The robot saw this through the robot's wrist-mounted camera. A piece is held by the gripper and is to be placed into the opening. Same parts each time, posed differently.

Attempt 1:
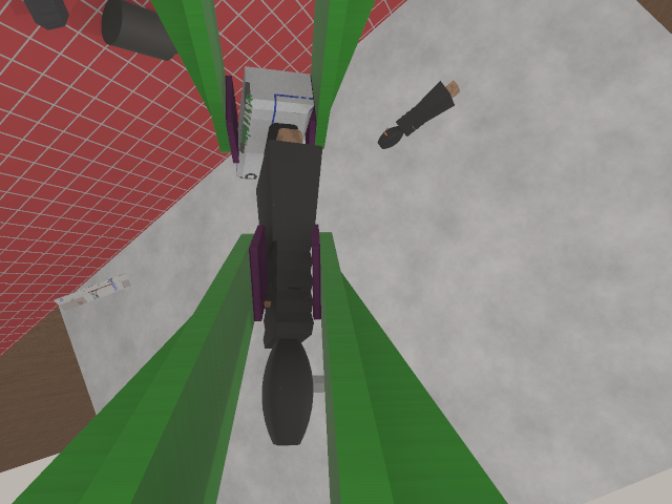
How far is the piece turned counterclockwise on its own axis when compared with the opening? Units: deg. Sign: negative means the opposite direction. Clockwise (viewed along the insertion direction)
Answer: 0
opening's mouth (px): (280, 142)
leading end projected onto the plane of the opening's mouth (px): (286, 139)

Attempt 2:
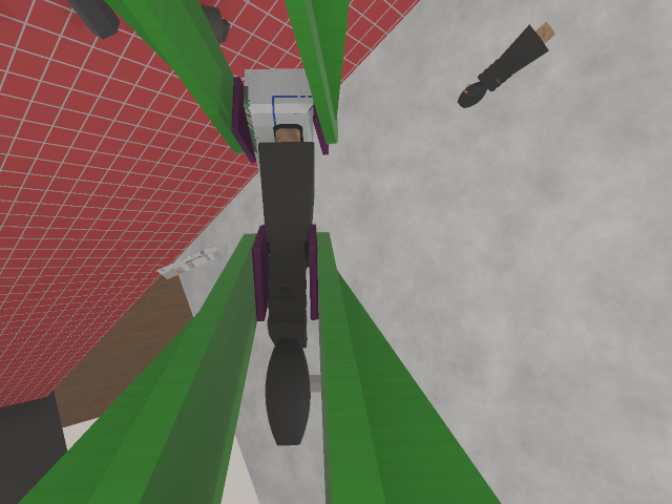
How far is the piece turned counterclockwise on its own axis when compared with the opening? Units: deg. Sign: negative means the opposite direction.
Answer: 0
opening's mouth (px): (289, 140)
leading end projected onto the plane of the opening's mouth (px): (289, 140)

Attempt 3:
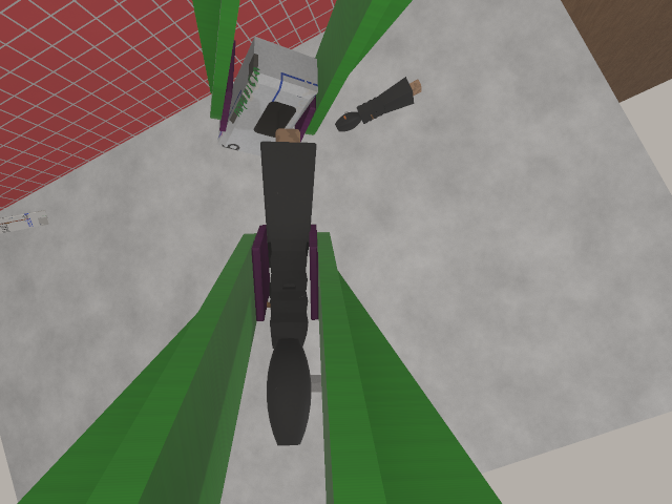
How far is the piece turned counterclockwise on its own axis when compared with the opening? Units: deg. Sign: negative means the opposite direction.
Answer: 22
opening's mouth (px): (274, 120)
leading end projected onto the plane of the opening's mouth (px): (287, 125)

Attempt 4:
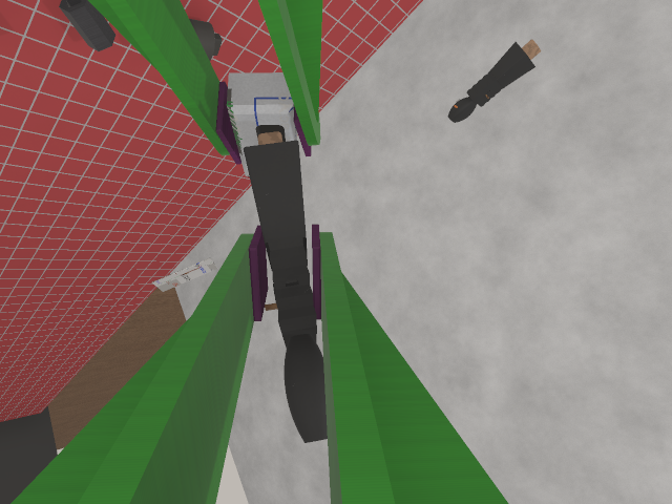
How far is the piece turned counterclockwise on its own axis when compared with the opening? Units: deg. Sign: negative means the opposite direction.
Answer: 0
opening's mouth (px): (272, 142)
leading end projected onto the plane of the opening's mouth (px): (271, 136)

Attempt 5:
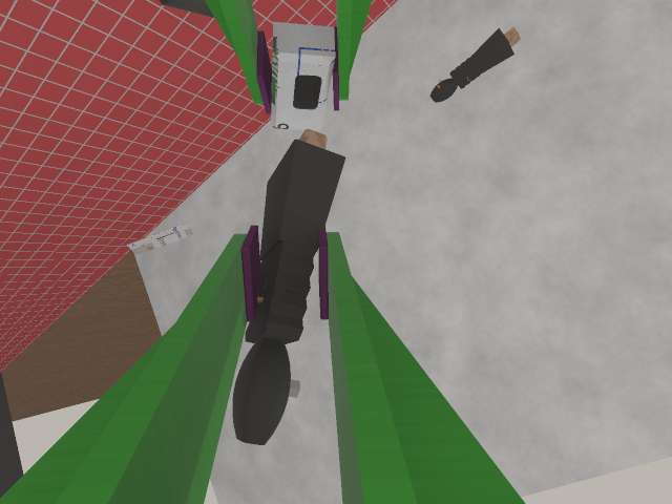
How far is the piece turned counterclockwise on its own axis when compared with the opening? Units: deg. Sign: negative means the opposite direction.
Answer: -15
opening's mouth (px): (306, 93)
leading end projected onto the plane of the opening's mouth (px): (307, 80)

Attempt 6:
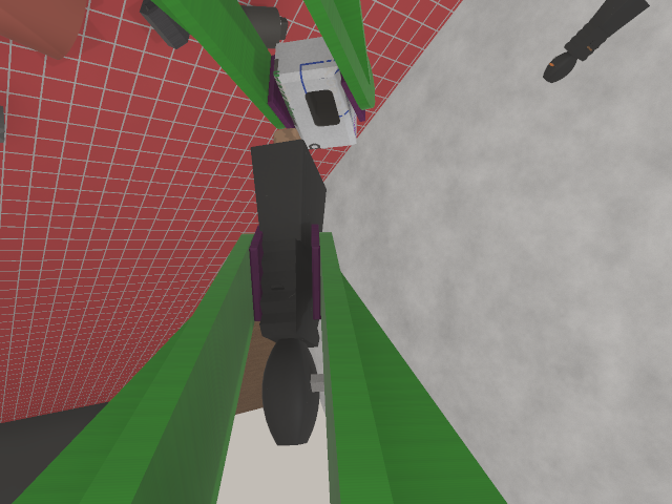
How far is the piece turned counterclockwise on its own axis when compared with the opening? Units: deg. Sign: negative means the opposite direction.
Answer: 1
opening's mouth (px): (323, 109)
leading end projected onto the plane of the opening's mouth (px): (293, 109)
